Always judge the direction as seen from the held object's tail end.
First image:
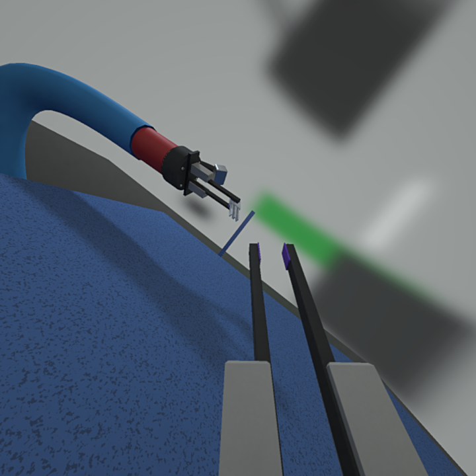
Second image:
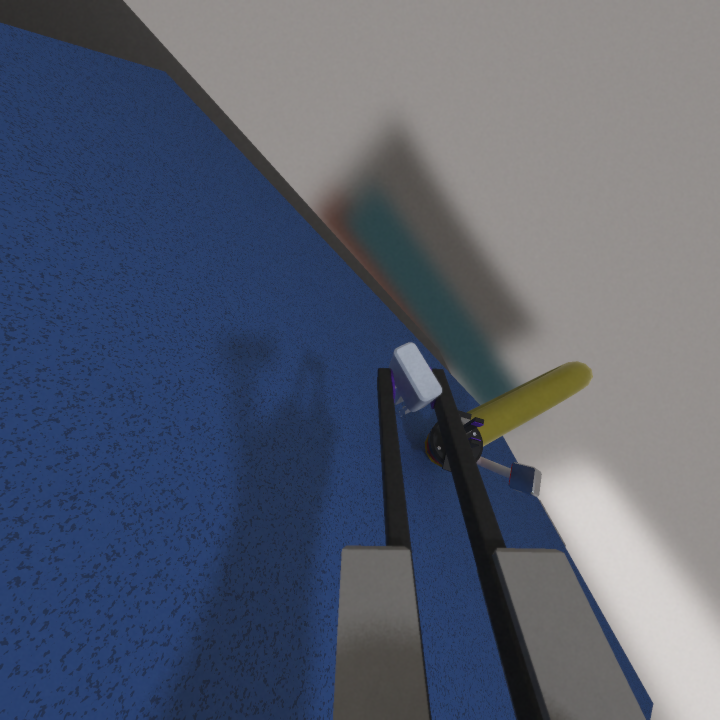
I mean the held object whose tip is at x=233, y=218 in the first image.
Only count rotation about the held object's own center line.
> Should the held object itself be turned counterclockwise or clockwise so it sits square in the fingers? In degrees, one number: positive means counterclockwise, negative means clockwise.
-26.8
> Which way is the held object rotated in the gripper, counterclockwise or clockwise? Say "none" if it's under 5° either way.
counterclockwise
